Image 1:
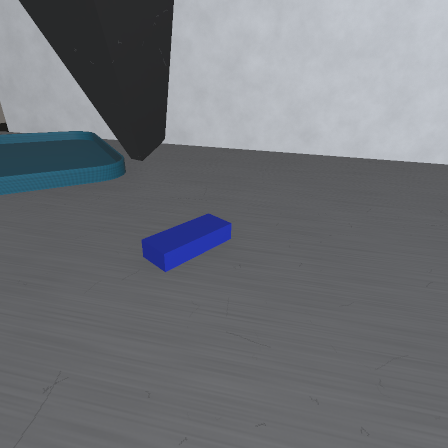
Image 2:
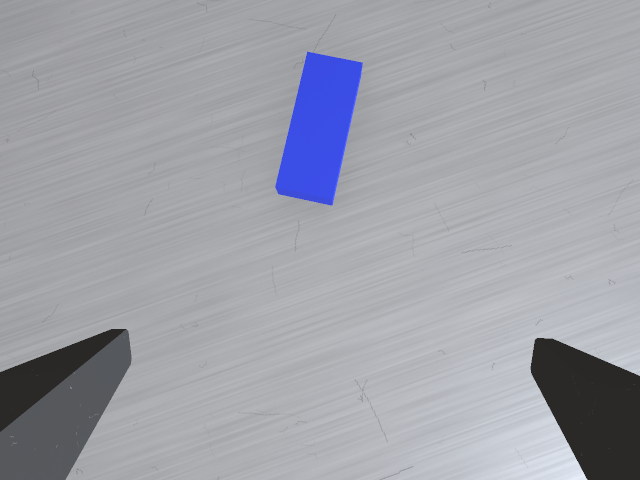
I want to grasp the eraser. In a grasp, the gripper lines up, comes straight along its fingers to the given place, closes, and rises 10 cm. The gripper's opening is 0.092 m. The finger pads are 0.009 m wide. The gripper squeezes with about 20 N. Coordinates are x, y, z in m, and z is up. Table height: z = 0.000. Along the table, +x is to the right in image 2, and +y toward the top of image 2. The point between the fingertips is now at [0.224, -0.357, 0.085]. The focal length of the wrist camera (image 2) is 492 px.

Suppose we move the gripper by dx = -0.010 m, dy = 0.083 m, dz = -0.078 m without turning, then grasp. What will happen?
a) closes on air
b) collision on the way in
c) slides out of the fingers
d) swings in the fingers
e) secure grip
e

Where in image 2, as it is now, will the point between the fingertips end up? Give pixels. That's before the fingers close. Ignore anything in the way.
[304, 125]

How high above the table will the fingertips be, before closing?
0.007 m

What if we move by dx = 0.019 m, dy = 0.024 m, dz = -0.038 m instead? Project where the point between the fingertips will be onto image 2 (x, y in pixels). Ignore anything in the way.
[389, 261]
